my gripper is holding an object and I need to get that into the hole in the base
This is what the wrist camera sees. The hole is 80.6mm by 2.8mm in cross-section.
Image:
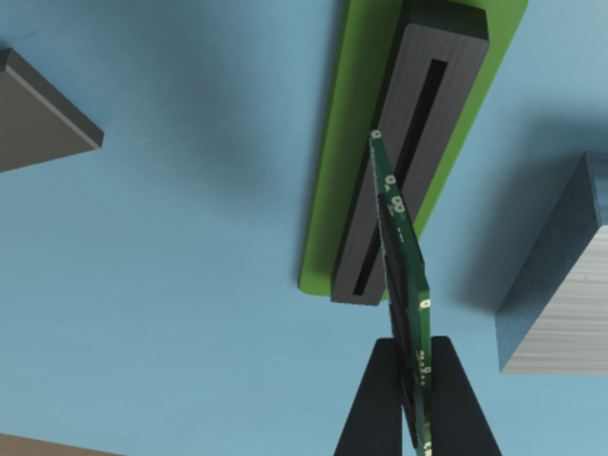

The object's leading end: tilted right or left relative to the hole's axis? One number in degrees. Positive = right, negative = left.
-12

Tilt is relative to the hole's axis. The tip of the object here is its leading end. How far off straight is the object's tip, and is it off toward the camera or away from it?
8°, away from the camera

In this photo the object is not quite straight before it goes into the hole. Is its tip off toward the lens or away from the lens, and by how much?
Away from the lens, 8°

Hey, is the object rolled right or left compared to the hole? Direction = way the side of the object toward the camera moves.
left

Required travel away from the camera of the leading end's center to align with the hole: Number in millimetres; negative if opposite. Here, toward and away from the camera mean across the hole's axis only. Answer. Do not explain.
+0.3
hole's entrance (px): x=388, y=208
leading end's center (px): x=389, y=286
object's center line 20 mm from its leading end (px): x=413, y=370
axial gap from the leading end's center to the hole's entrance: 19.6 mm
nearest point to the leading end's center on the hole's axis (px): x=389, y=287
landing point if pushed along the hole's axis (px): x=388, y=207
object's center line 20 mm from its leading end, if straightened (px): x=391, y=378
